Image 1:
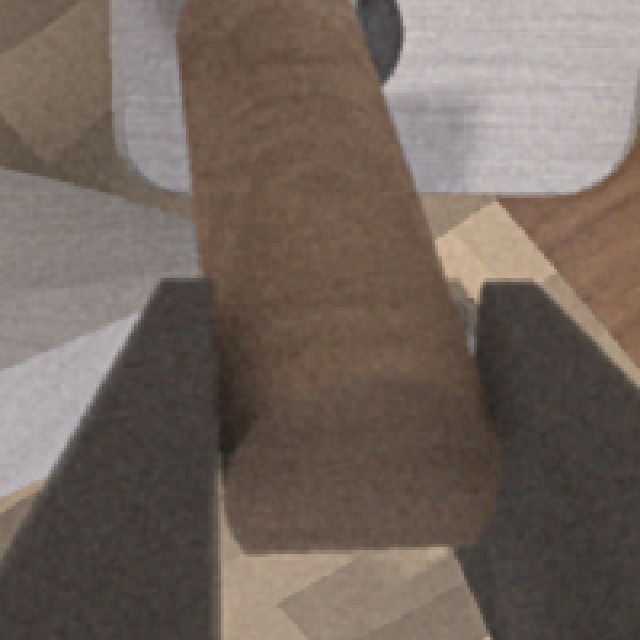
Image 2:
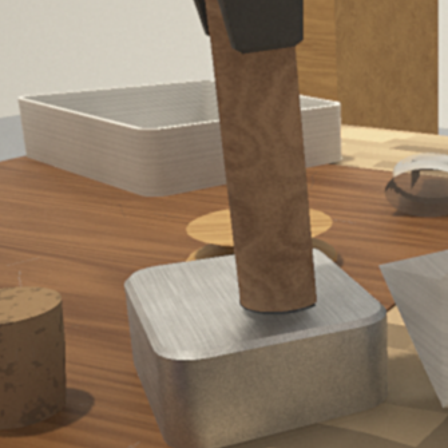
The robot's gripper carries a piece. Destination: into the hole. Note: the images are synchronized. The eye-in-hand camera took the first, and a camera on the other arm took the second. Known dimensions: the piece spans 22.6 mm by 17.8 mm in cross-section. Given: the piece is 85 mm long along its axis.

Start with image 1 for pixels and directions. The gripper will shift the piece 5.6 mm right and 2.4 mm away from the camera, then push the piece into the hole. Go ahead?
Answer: Yes. It's already straight, so go ahead.

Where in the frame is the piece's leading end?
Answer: (267,40)

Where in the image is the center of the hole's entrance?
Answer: (313,39)

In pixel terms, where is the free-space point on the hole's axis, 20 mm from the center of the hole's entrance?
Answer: (328,115)

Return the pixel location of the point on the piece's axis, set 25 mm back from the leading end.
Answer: (288,133)

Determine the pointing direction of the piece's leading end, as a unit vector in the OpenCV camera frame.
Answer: [-0.05, -0.61, 0.79]

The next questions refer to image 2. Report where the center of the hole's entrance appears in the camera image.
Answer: (282,298)

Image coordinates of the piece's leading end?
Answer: (283,296)

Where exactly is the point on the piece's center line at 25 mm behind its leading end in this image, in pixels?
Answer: (274,208)

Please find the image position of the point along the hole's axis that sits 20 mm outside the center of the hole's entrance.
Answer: (278,230)

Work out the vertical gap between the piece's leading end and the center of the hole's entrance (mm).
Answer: 3.0

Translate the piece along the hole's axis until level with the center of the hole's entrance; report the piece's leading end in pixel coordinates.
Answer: (283,306)

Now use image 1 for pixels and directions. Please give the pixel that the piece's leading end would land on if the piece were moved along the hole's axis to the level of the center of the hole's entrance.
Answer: (266,29)
